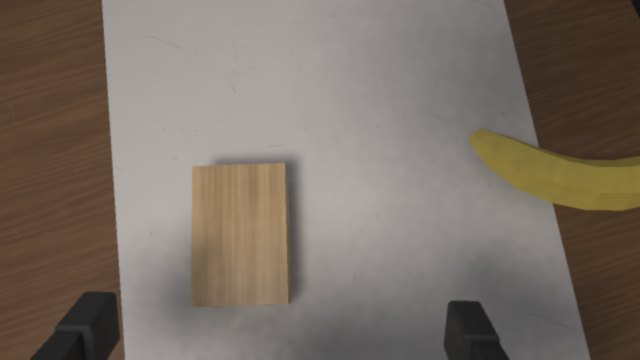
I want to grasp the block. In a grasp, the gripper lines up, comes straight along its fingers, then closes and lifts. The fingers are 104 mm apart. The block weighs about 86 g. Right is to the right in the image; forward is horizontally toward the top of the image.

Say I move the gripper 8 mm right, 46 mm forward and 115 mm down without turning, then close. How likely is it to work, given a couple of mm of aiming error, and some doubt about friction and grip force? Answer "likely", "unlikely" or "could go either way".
unlikely
